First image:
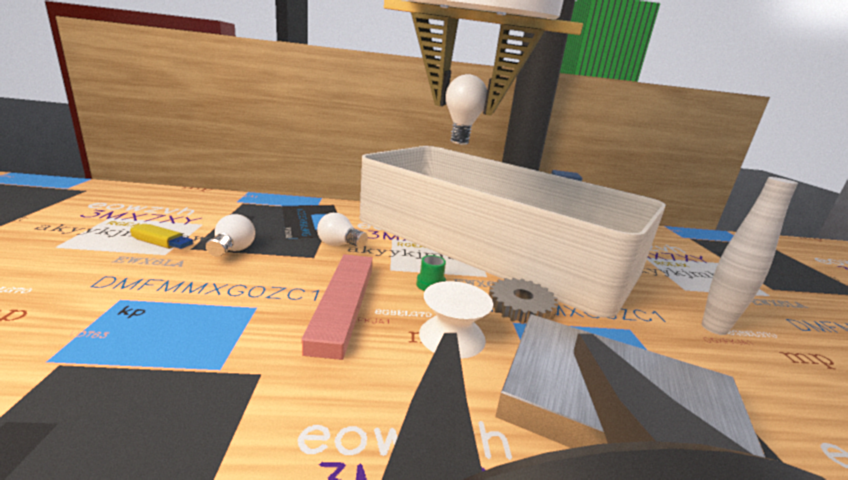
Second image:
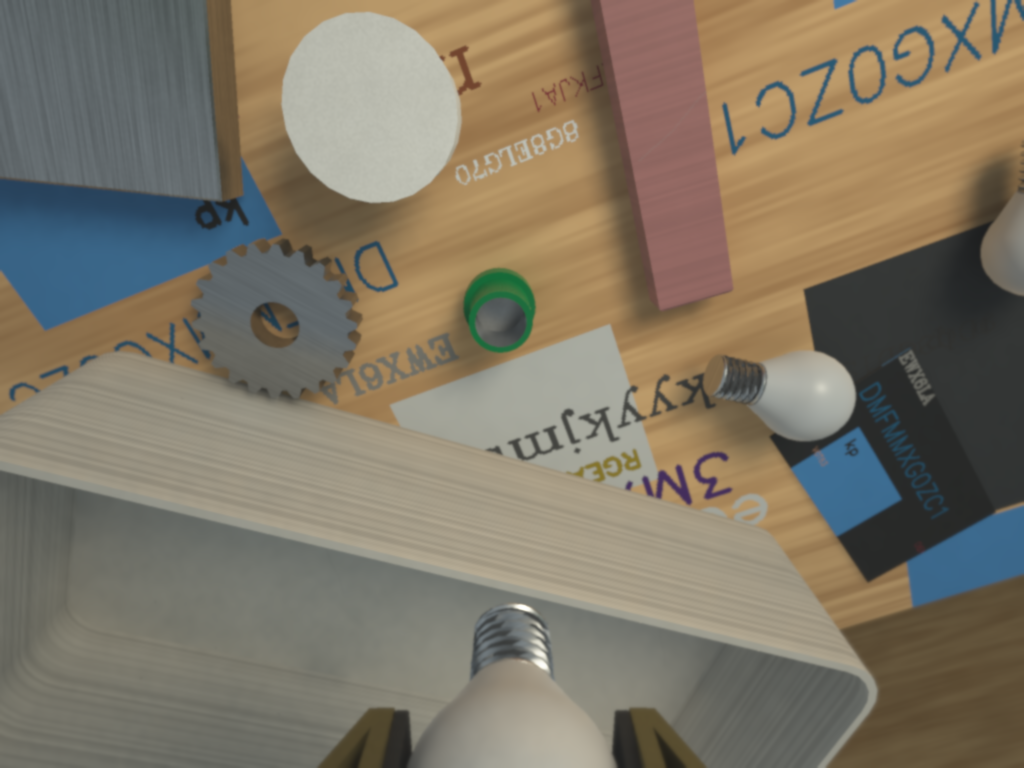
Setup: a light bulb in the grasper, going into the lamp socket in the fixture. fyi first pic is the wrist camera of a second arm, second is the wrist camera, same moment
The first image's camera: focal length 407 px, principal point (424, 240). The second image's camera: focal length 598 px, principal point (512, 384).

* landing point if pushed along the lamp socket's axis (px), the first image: (445, 244)
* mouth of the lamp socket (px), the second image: (500, 322)
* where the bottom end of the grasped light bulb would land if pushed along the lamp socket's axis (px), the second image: (499, 423)

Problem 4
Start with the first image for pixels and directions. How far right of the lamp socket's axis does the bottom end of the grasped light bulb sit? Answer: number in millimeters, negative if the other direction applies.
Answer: 8
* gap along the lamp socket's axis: 82 mm
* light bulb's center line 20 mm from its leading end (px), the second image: (511, 728)
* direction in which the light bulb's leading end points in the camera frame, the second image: [0.00, -0.32, 0.95]

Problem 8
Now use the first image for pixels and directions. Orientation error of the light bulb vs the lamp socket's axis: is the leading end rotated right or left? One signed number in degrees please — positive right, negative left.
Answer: -1

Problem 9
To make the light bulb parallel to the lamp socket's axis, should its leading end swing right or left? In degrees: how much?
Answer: right, 1°
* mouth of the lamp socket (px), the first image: (433, 260)

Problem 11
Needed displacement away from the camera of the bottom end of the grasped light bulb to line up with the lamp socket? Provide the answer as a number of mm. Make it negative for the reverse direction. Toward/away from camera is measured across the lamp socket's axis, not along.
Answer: -31

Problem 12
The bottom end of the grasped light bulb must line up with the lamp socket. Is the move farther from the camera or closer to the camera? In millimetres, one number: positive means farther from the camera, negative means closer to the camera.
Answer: -31
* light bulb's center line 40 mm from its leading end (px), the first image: (469, 83)
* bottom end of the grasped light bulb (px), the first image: (459, 141)
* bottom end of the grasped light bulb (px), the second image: (511, 632)
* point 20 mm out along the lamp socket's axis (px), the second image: (503, 346)

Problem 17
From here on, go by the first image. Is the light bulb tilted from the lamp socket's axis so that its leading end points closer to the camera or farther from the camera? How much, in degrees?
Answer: farther, 5°
